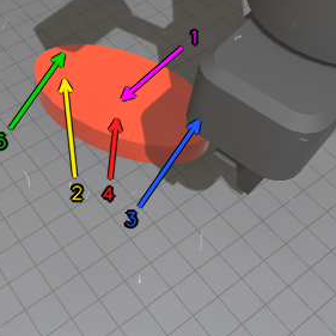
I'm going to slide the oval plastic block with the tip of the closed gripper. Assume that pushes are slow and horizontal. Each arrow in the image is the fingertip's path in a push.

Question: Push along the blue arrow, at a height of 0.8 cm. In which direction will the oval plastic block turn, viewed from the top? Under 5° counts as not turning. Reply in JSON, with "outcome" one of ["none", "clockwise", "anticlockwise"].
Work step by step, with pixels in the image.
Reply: The push goes from (140, 205) to (198, 121).
In the image, it goes mostly up.
The center of mass is at (120, 101).
The push's line passes right of the center of mass.
Pushing up, right of the center of mass, turns it counterclockwise.
Answer: {"outcome": "anticlockwise"}
